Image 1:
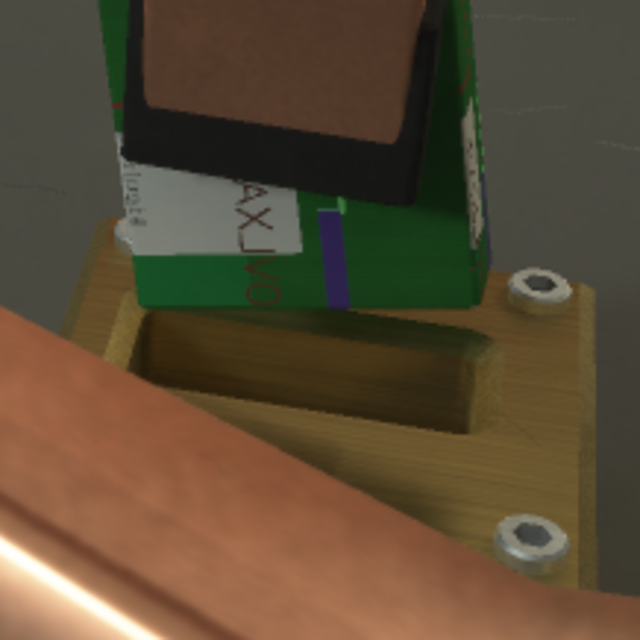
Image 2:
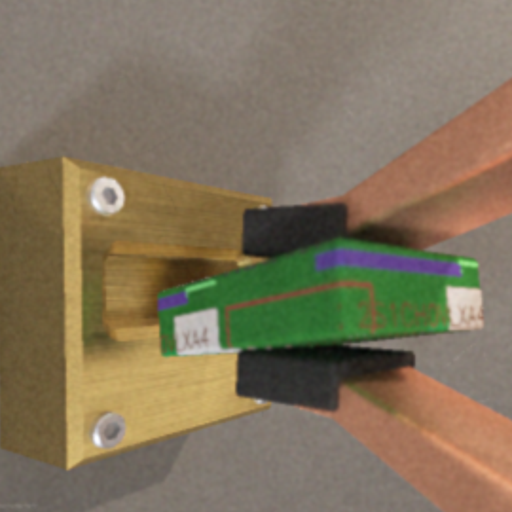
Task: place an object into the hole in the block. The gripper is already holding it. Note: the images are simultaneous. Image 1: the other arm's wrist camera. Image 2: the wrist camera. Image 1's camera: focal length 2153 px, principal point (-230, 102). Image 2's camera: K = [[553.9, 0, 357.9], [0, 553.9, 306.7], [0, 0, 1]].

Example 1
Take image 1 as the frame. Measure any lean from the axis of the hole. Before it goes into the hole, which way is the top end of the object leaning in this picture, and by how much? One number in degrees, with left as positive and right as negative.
11°
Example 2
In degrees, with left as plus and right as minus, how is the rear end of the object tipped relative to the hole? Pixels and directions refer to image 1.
+11°
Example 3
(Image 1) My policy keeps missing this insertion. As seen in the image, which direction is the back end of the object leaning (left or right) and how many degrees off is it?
Left, 11 degrees
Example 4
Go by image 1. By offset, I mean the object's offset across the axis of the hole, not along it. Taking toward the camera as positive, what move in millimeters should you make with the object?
-5.8 mm
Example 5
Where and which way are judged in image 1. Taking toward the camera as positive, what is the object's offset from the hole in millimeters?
5.8 mm
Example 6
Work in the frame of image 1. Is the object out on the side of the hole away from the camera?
No
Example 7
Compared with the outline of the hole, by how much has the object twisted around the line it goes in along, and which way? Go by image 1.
Clockwise, 3°.
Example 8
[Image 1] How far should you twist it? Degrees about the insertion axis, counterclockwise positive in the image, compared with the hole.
+3
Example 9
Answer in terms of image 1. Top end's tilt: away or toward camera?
away
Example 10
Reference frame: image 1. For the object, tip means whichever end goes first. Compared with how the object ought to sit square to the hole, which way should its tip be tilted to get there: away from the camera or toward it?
Away from the camera
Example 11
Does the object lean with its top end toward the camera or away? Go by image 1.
away
